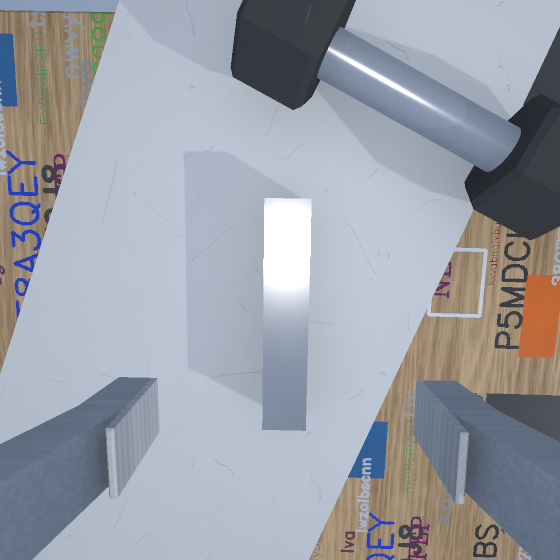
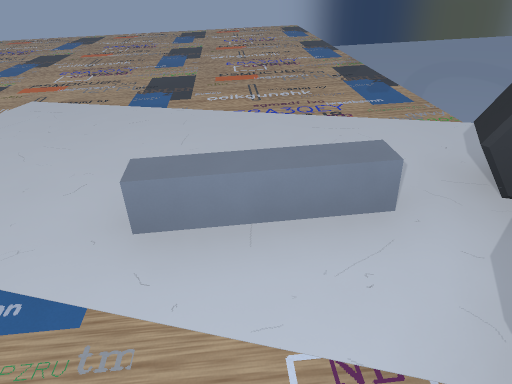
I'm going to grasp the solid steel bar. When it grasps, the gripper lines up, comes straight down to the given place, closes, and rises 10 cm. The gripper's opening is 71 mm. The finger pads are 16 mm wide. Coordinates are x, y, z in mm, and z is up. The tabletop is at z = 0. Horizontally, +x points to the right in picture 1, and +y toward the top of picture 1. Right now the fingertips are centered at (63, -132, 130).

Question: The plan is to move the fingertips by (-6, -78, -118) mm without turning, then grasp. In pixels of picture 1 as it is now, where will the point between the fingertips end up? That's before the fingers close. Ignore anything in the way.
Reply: (277, 438)

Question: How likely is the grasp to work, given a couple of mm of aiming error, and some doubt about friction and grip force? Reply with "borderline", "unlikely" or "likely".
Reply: unlikely
